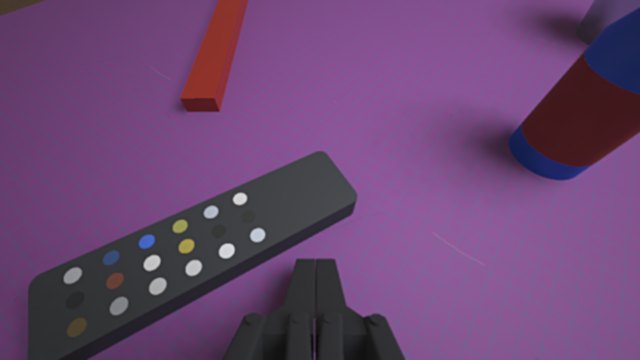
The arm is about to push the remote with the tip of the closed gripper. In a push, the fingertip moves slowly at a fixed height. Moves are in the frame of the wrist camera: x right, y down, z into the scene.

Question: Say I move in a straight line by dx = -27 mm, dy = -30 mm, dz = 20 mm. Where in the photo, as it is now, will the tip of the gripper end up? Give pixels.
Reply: (269, 203)

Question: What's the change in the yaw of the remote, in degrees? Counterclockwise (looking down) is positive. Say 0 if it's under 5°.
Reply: 21
